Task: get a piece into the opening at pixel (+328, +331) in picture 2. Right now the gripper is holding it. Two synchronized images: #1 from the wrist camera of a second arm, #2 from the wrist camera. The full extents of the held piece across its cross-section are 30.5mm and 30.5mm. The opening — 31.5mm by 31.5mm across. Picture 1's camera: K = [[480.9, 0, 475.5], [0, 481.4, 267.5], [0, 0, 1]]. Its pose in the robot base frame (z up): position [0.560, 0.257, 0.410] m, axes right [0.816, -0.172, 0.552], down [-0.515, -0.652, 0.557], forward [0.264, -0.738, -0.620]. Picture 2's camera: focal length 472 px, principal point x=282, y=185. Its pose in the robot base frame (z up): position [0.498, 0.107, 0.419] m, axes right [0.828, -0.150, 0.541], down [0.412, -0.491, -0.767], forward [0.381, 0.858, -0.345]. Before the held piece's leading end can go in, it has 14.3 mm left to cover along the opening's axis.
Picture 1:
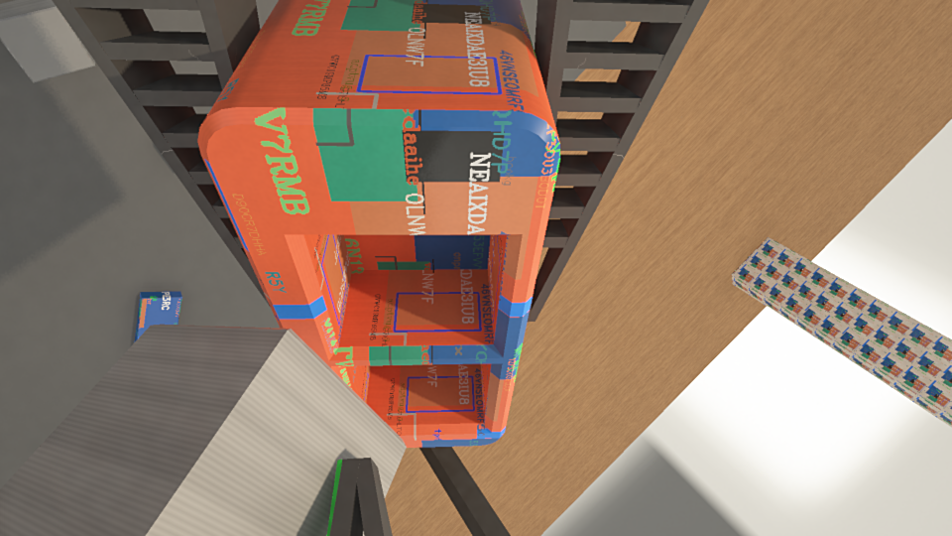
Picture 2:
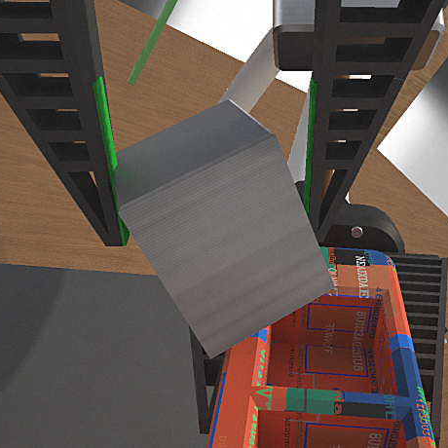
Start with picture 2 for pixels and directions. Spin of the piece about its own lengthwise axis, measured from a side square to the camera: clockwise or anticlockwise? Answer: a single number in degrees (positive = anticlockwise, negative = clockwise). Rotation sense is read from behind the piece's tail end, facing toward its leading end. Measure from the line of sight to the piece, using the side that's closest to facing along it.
+1
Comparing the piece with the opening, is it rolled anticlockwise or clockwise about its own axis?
anticlockwise
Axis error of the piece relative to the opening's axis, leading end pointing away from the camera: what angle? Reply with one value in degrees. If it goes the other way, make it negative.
+2
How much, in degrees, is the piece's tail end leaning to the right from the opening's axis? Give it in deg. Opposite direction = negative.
-21
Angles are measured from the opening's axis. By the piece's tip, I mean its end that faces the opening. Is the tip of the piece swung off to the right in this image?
Yes.
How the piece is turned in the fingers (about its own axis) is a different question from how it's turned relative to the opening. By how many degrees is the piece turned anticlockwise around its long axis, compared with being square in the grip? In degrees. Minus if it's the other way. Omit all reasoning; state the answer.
+18
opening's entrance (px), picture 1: x=411, y=306
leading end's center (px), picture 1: x=284, y=383
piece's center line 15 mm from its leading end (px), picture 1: x=223, y=478
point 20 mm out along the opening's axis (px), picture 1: x=405, y=413
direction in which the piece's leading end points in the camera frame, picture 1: [0.31, -0.72, 0.62]
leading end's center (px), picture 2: x=254, y=286
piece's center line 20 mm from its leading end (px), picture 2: x=221, y=222
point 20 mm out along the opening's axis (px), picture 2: x=334, y=271
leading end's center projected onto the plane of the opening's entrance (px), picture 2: x=254, y=328
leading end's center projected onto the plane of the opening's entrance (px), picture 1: x=302, y=309
